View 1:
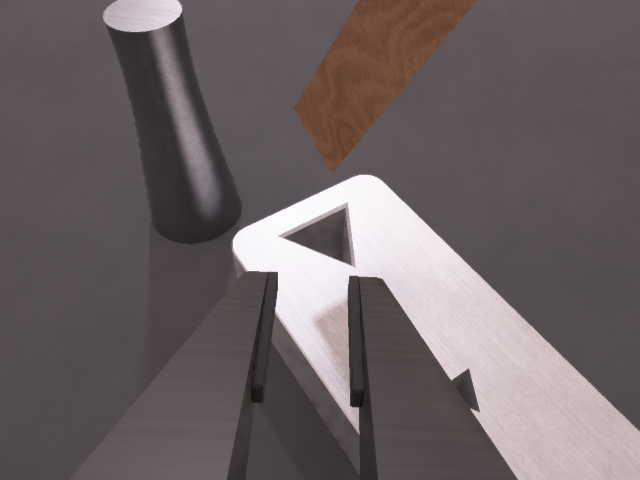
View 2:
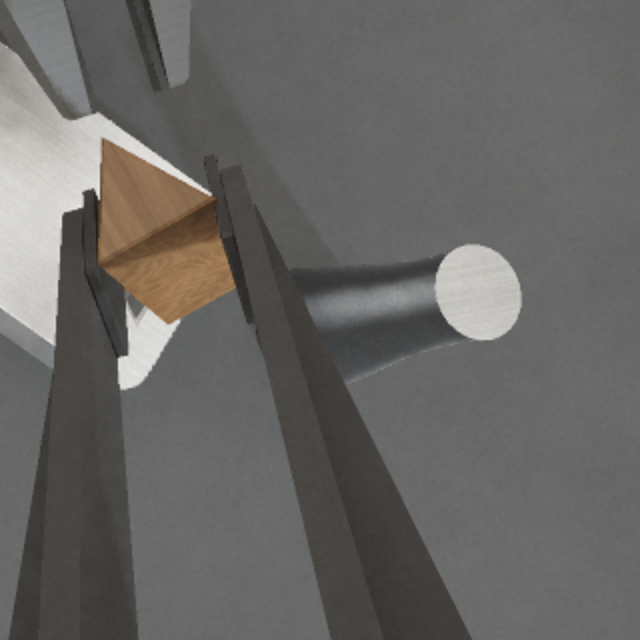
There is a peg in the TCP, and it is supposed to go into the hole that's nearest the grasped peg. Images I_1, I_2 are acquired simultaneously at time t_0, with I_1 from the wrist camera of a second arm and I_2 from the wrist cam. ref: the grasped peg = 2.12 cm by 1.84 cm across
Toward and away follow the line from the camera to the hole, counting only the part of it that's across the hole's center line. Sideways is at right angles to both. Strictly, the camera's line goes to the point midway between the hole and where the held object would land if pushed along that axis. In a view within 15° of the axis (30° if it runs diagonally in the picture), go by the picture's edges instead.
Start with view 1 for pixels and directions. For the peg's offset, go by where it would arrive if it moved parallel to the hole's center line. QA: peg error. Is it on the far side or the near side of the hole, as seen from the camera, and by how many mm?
Far side, 8.3 mm

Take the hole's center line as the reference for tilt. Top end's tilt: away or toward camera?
toward

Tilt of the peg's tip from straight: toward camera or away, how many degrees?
Away, 11°

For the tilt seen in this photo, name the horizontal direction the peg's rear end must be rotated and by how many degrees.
Left, 25°

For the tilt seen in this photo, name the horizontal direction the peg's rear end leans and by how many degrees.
Right, 25°

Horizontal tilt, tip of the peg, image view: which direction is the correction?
Right

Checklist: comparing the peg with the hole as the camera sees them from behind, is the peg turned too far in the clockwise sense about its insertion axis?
Yes

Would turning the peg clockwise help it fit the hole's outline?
No.

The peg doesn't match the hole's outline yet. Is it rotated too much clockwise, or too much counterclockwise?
It's rotated too much clockwise.
